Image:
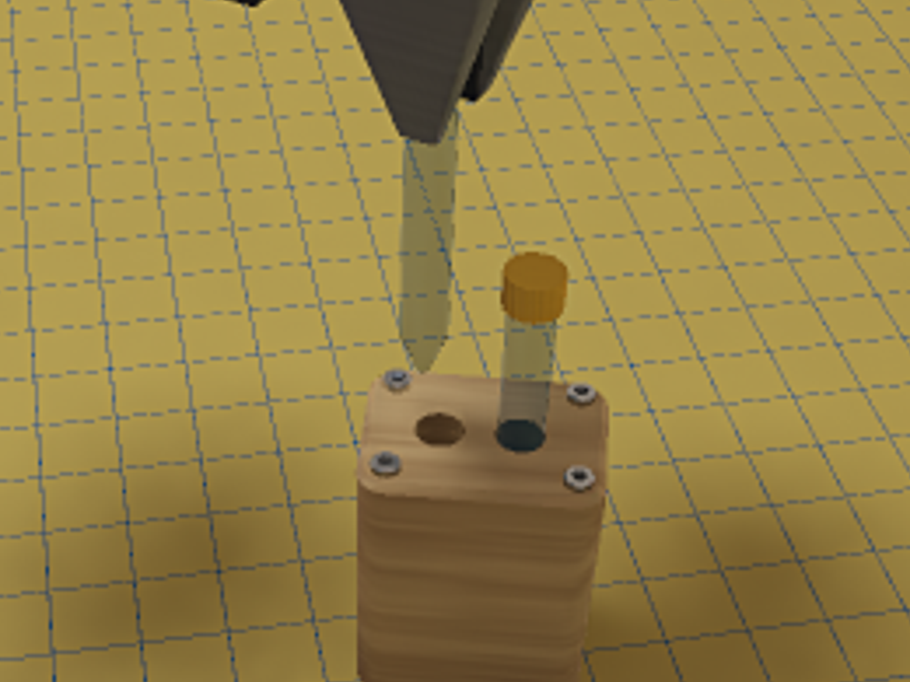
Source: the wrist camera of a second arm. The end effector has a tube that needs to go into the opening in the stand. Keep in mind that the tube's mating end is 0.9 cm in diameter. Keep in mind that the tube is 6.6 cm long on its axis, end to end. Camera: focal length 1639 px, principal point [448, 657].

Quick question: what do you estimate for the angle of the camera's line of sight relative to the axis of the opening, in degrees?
49.2
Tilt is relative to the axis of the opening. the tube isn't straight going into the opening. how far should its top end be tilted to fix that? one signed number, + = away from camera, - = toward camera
-5.4°
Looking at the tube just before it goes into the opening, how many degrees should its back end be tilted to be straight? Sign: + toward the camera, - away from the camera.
+5.4°
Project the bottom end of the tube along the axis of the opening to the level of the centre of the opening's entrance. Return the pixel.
[421, 410]
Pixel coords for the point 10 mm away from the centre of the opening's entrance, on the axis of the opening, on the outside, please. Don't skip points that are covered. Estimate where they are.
[441, 388]
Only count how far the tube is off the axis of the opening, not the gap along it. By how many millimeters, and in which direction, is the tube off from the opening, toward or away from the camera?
5.4 mm away from the camera
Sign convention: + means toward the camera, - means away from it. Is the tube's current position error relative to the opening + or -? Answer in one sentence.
The error is -.
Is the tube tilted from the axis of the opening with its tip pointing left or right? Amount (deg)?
0.0°
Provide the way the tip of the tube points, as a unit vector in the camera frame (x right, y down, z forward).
[-0.04, 0.73, 0.69]
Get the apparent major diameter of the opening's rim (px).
50
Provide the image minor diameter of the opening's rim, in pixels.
33
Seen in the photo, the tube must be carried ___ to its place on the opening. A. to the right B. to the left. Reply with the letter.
A
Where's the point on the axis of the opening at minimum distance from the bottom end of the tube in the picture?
[441, 389]
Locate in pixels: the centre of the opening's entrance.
[439, 429]
